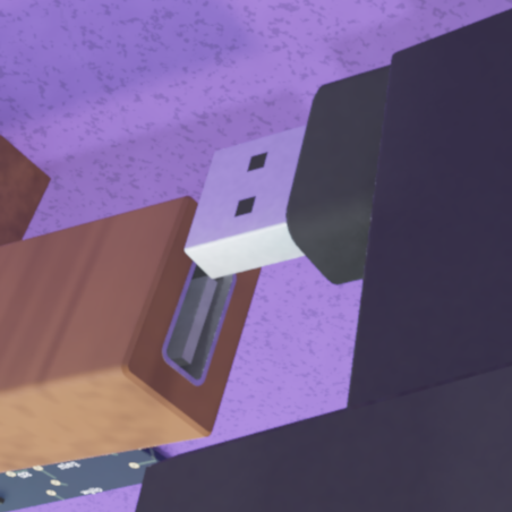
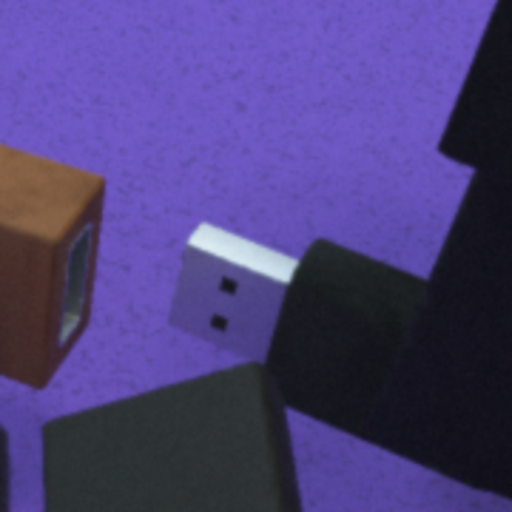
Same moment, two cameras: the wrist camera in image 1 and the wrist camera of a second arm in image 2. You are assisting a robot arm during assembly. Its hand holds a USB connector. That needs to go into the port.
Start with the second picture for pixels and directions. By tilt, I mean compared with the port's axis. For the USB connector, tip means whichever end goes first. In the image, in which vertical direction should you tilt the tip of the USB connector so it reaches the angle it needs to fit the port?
Down

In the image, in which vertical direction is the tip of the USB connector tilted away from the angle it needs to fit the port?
Up

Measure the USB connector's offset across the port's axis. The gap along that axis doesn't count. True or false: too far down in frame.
False

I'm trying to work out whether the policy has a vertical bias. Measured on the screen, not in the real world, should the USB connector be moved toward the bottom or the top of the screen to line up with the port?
Bottom

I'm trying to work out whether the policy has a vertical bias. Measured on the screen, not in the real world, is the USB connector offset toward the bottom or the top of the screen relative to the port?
Top

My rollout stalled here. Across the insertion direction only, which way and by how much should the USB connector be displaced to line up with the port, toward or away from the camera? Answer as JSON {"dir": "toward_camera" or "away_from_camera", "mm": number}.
{"dir": "toward_camera", "mm": 9.5}
